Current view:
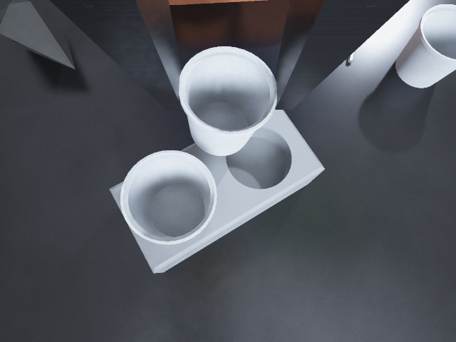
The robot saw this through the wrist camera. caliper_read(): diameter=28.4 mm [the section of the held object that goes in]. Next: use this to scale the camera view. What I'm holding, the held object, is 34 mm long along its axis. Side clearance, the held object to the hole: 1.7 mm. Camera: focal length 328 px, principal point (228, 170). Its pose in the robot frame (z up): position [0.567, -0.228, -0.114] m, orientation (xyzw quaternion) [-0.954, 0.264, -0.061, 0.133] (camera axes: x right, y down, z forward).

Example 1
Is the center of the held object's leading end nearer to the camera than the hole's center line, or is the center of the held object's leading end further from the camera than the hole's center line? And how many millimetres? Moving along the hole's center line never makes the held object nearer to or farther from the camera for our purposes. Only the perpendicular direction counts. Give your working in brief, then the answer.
Leading end at (220, 127), hole at (258, 156)
Gap along the axis ≈ 4.5 mm
Pushed straight in, it lands at (220, 131)
Its miss has a component of 16.4 px further from the camera
Scale that way ≈ 1.94 px/mm
Offset = 16.4 / 1.94 = 8.5 mm
=> 8.5 mm further
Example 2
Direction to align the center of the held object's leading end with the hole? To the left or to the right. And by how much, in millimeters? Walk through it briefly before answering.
Leading end at (220, 127), hole at (258, 156)
Gap along the axis ≈ 4.5 mm
Pushed straight in, it lands at (220, 131)
Its miss has a component of 43.3 px to the left
Scale that way ≈ 2.08 px/mm
Offset = 43.3 / 2.08 = 20.8 mm
=> 20.8 mm right
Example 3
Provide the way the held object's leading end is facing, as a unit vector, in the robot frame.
[-0.07, 0.02, -1.00]
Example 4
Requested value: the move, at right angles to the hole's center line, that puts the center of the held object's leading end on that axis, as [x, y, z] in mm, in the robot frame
[9.3, -20.5, 0.0]
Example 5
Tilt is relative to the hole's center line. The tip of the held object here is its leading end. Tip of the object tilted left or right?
Left
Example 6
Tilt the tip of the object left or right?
Right
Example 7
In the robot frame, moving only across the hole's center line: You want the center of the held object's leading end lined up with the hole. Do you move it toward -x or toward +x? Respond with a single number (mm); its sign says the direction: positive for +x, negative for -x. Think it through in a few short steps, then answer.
Move to the right ≈ 20.8 mm, along [0.73, -0.69, 0.00]
Move further from the camera ≈ -8.5 mm, along [0.69, 0.73, 0.00]
x: 20.8 × 0.73 + -8.5 × 0.69 = 9.3 mm
=> 9.3
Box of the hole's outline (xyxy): [226, 126, 291, 188]
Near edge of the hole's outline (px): (252, 188)
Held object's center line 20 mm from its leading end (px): (224, 107)
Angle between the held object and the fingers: 7 degrees
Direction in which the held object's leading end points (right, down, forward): [-0.12, 0.31, 0.94]
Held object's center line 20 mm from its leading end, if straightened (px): (221, 107)
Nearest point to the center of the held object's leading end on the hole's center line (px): (260, 153)
